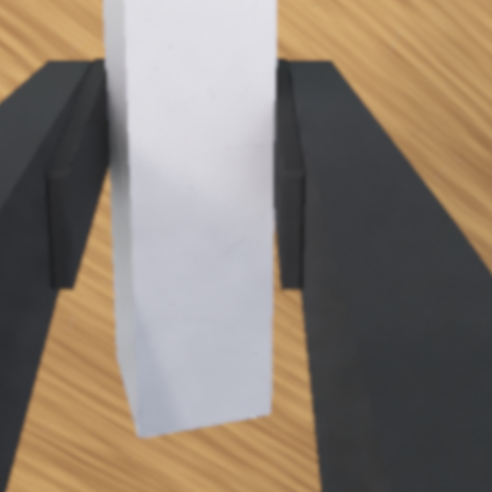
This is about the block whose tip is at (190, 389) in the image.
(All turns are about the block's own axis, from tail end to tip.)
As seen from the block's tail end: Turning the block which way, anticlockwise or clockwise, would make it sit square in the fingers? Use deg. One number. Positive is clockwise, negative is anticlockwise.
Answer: 15.4

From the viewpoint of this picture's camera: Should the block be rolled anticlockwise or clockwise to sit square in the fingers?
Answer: clockwise

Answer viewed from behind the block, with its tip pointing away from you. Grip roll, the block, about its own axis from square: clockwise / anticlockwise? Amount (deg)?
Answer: anticlockwise, 15.4°

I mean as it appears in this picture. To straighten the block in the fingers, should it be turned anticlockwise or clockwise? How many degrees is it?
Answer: clockwise, 15.4°
